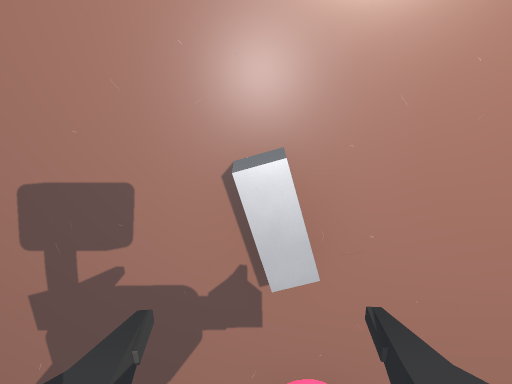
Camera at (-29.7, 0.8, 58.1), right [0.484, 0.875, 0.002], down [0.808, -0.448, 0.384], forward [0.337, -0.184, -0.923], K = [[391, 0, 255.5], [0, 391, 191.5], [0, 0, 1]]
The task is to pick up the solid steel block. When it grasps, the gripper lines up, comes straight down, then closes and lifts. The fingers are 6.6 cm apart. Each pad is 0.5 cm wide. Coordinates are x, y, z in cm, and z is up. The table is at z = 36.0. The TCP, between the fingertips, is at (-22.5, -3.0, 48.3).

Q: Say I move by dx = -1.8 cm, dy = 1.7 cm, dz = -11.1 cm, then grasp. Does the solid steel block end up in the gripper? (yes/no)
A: no

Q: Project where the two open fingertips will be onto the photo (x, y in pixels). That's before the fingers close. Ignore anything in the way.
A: (208, 144) and (328, 142)

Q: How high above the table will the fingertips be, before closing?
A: 1.2 cm
